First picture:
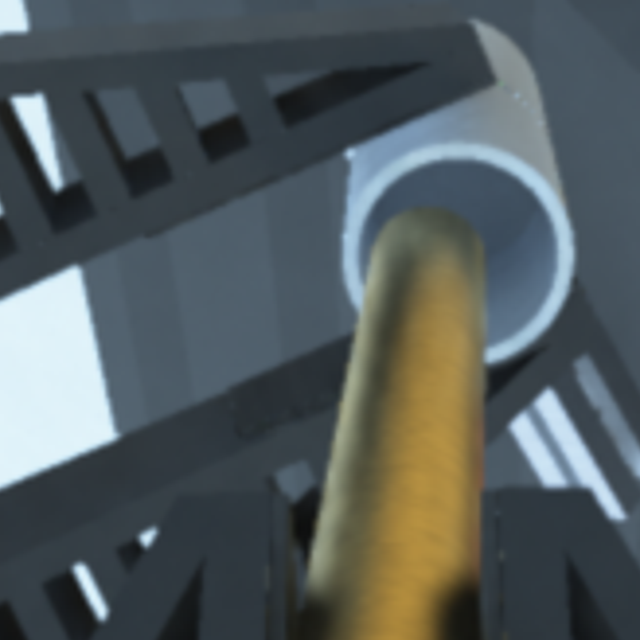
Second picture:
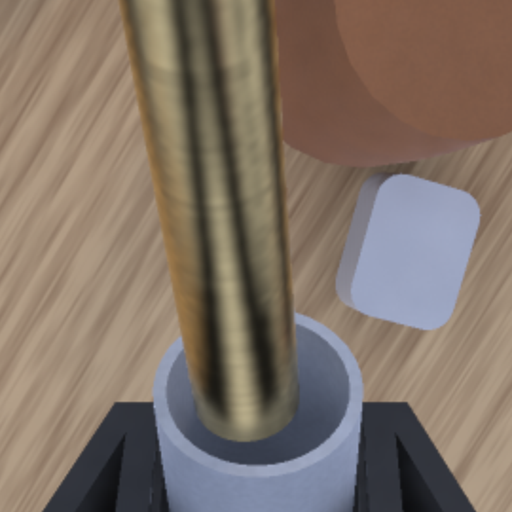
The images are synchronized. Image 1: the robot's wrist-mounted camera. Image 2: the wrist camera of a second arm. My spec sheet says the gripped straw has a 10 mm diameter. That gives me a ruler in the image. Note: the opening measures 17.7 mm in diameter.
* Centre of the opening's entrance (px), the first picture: (458, 256)
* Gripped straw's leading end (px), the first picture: (428, 262)
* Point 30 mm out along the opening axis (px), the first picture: (464, 357)
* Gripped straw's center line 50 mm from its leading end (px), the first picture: (412, 424)
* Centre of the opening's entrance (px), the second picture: (258, 388)
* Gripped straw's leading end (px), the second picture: (246, 397)
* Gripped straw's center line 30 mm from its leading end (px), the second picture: (217, 161)
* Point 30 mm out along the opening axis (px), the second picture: (251, 154)
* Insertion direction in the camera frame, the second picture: [0.00, 0.55, 0.84]
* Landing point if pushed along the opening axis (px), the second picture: (247, 408)
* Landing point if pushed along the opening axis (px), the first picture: (428, 256)
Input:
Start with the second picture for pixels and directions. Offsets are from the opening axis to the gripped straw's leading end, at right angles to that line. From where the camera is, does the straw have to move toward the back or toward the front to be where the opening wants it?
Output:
back
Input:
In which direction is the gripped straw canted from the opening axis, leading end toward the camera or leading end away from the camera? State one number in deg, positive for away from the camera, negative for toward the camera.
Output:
1
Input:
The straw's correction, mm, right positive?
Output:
1.1 mm
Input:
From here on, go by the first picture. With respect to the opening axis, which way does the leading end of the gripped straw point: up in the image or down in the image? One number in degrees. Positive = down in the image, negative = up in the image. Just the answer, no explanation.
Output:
2
